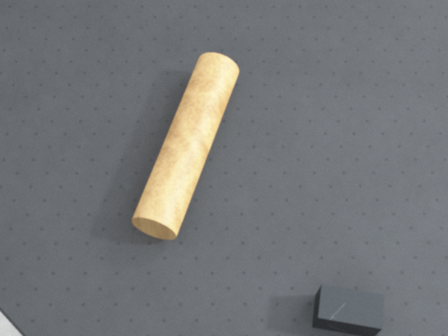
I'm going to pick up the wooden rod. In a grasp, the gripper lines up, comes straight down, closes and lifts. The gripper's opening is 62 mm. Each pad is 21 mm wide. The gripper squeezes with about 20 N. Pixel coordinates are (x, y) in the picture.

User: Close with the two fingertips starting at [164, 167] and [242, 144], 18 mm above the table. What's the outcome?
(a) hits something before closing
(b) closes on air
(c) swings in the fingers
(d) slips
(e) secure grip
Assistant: a
